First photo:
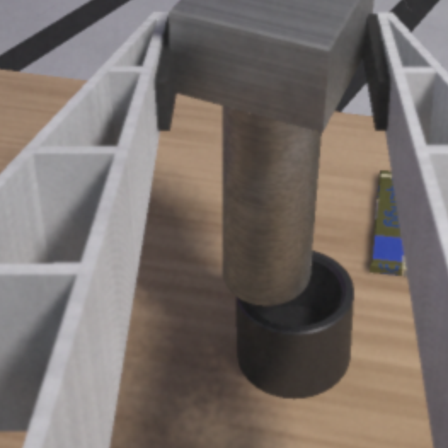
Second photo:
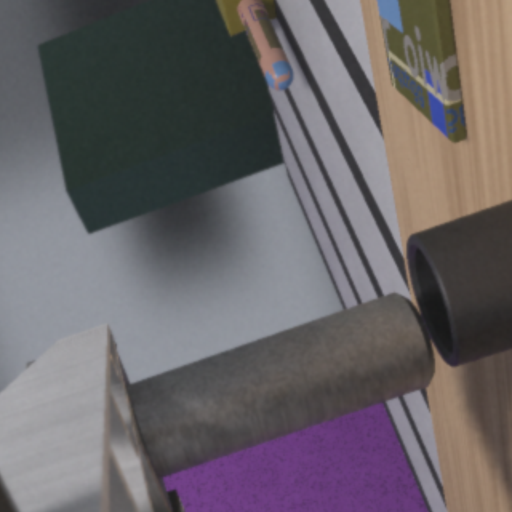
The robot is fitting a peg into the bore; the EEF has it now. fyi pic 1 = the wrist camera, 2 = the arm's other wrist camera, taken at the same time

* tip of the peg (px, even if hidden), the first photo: [266, 274]
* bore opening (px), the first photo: [295, 287]
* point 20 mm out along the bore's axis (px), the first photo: [296, 220]
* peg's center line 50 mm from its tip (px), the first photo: [273, 102]
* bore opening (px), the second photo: [430, 301]
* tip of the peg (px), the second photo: [416, 337]
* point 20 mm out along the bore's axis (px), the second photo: [331, 334]
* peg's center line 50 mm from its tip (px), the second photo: [182, 418]
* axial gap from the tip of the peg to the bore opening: 4 mm
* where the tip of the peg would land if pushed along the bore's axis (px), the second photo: [436, 331]
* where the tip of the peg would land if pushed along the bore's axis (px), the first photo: [266, 287]

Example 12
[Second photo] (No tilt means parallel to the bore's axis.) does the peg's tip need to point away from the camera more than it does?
no

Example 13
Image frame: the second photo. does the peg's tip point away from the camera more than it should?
yes

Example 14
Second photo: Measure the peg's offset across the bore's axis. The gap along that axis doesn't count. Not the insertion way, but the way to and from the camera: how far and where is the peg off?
3 mm too far from the camera

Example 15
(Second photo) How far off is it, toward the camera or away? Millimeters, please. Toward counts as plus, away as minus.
-3 mm

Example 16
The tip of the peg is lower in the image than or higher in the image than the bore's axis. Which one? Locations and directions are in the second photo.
lower

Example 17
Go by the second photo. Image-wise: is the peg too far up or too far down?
Too far down

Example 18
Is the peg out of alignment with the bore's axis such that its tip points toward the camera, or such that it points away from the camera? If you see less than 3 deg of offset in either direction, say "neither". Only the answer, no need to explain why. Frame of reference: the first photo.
away
